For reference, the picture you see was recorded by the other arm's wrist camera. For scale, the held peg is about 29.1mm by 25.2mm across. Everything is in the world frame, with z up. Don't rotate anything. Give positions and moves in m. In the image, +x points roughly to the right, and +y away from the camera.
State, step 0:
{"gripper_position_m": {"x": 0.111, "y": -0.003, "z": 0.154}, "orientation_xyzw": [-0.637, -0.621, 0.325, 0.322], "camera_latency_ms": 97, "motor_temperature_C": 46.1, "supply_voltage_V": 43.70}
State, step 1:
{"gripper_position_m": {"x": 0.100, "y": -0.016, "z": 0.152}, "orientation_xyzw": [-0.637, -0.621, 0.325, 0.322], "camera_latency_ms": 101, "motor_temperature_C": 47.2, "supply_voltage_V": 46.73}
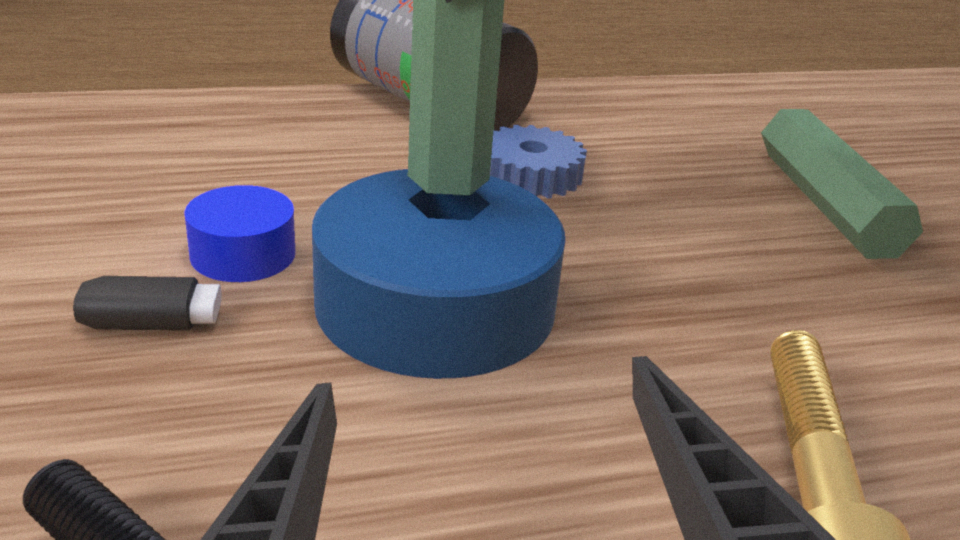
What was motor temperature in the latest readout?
47.2 C

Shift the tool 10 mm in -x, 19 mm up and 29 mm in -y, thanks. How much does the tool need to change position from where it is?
{"x": -0.010, "y": -0.029, "z": 0.019}

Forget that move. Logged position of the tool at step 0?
{"x": 0.111, "y": -0.003, "z": 0.154}
